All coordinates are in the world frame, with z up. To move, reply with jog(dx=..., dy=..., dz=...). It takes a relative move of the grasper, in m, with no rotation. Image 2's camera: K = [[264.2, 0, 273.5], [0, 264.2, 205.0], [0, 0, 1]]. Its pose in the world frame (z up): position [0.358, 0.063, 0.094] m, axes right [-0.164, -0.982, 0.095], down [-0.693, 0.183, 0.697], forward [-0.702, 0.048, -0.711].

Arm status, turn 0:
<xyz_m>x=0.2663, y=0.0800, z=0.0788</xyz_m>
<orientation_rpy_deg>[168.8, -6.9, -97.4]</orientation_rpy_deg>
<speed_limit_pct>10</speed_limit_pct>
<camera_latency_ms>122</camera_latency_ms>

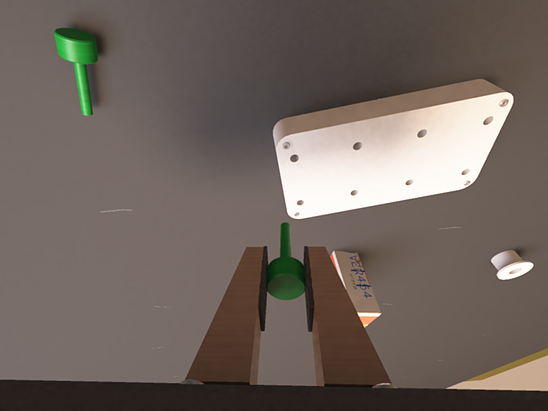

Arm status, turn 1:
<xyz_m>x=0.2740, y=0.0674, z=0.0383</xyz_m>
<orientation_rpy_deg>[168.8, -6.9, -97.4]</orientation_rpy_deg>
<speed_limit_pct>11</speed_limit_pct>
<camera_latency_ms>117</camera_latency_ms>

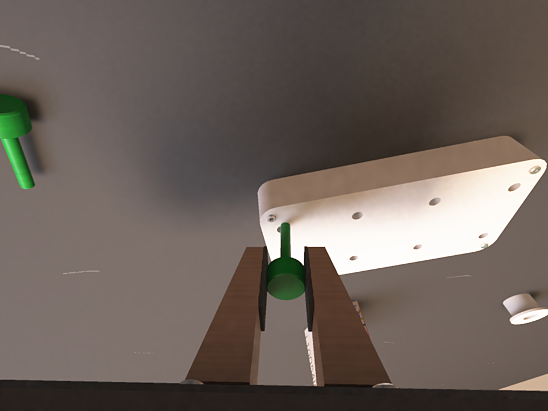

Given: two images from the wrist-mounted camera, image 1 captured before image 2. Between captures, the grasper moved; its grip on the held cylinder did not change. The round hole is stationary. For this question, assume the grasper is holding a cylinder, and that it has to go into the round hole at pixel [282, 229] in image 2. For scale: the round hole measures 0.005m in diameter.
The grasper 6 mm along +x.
jog(dx=0.0060, dy=0.0000, dz=0.0000)
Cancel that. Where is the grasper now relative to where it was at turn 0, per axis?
x=0.0077, y=-0.0126, z=-0.0405
